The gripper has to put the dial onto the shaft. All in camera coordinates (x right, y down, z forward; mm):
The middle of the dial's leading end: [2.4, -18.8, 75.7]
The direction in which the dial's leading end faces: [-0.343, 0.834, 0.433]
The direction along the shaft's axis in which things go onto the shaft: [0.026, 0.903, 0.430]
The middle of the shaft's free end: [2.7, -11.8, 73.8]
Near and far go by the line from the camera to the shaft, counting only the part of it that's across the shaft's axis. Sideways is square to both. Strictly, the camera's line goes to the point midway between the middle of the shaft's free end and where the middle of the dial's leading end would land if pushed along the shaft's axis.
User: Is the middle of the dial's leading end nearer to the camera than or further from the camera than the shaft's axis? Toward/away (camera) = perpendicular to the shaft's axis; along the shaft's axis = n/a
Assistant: further
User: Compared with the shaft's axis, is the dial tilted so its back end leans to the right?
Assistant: yes
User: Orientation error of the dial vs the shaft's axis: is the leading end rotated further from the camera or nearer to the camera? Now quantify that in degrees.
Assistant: further, 1 degree
